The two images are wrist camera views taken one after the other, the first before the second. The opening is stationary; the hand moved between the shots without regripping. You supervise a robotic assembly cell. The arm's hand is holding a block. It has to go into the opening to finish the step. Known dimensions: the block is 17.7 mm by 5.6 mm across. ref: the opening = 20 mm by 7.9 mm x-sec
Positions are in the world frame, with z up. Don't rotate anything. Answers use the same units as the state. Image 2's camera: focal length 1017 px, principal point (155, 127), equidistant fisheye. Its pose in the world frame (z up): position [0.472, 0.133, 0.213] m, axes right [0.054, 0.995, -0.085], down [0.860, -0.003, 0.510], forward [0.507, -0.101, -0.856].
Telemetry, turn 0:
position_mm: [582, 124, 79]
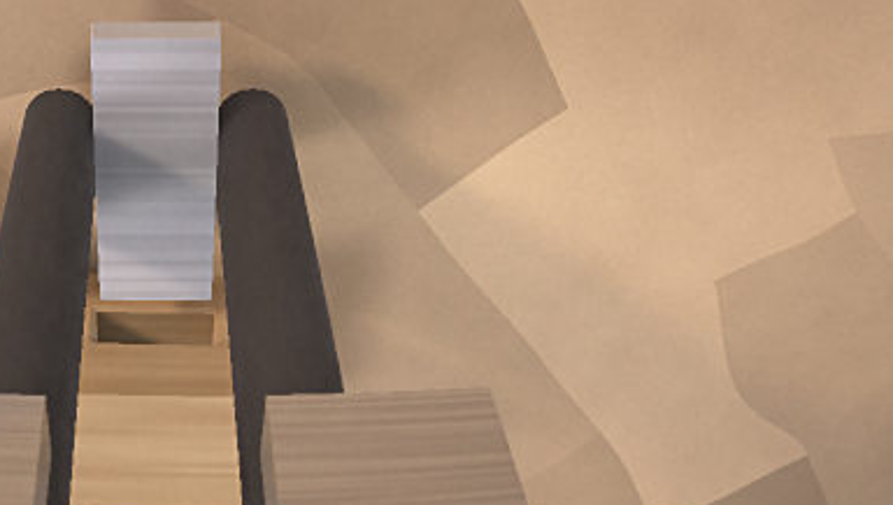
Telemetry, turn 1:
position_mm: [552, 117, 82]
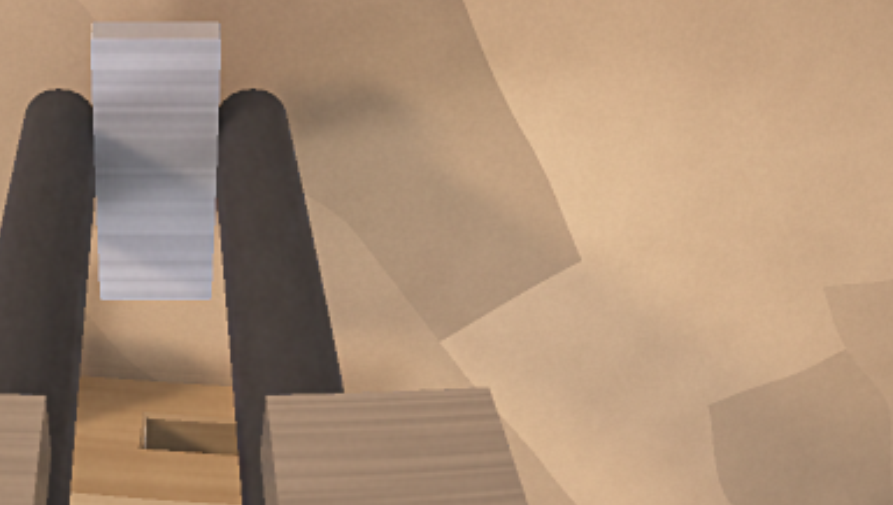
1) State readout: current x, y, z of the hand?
[552, 117, 82]

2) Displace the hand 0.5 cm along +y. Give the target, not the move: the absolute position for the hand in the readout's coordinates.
[552, 122, 82]
